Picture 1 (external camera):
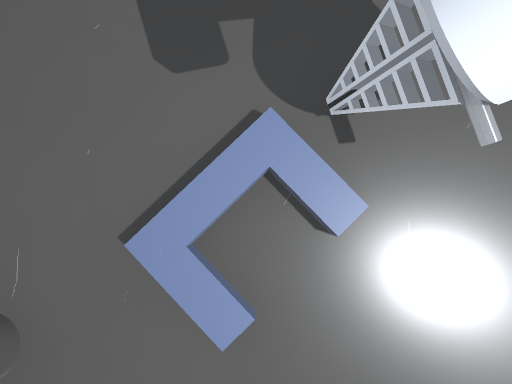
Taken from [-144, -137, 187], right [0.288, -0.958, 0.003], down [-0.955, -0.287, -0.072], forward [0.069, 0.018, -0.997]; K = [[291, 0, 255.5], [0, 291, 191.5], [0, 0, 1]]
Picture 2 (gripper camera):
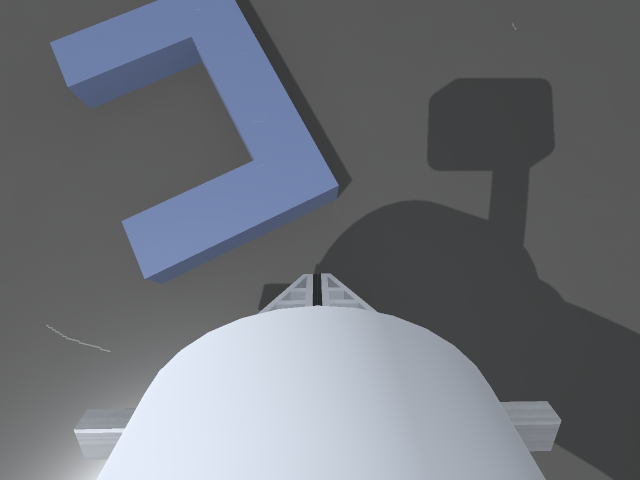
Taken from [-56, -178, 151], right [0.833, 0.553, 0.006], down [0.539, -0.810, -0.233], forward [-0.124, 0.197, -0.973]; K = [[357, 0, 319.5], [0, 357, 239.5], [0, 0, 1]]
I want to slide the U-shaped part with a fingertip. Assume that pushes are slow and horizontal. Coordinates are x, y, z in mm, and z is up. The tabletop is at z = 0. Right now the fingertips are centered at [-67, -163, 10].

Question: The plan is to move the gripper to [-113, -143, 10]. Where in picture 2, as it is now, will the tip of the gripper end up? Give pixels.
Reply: [252, 179]

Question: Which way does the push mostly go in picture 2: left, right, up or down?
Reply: up

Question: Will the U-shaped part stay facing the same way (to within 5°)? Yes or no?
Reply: Yes

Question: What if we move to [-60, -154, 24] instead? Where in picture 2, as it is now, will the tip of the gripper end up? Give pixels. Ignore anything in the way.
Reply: [346, 260]

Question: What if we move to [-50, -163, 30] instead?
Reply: [357, 297]

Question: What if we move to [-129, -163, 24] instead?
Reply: [180, 183]
